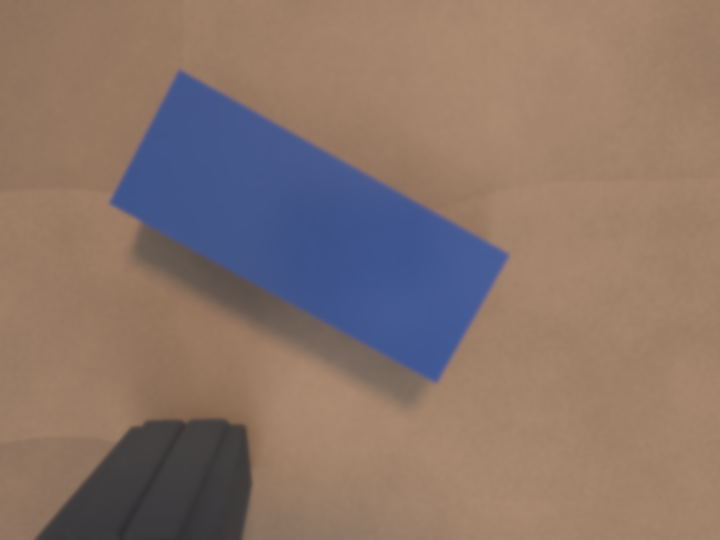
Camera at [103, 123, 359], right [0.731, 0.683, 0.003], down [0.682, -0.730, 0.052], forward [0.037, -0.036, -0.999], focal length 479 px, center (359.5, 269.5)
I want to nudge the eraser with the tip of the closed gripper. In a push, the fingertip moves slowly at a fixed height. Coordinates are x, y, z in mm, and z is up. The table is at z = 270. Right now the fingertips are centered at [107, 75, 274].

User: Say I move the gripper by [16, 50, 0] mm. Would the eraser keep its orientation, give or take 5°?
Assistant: No.

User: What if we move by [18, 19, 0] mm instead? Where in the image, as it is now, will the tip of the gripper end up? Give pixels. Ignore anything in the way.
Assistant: [336, 450]
